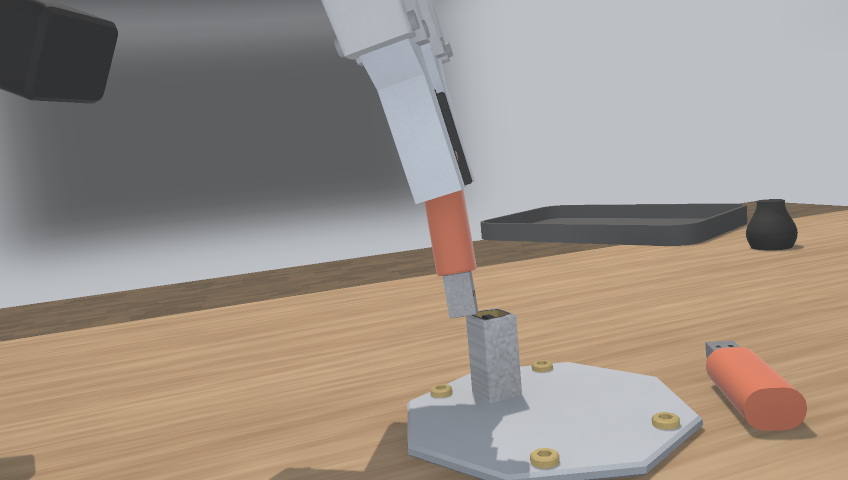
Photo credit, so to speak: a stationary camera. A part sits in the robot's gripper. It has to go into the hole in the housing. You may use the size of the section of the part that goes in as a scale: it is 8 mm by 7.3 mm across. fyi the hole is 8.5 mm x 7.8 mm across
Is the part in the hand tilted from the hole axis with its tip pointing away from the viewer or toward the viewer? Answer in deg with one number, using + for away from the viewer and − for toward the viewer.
-10

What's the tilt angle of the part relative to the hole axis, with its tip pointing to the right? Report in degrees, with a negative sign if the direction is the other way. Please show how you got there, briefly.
Tip at [464, 315]
30 mm back along its center line: [446, 209]
If it were straight, that would be at [455, 208]
The difference has a component of 9.6 px to the left
At about 3.62 px/mm, that's 9.6 / 3.62 = 2.7 mm
Its tail end leans asin(2.7 / 30) = 5° that way, so its tip points to the right
Final answer: 5

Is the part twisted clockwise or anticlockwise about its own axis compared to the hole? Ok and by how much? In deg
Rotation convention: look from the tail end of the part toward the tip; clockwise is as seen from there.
34° clockwise

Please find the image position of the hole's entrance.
[490, 314]

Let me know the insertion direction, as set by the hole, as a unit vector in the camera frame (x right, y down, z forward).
[0.09, 0.99, 0.13]

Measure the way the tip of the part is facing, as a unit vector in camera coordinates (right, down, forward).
[0.17, 0.98, -0.05]

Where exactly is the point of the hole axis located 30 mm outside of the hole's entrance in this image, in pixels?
[482, 209]

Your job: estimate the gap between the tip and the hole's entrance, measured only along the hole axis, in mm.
1.1

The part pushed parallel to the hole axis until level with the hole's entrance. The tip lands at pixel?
[464, 319]

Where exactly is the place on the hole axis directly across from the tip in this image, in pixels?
[490, 310]

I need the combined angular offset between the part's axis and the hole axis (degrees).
11
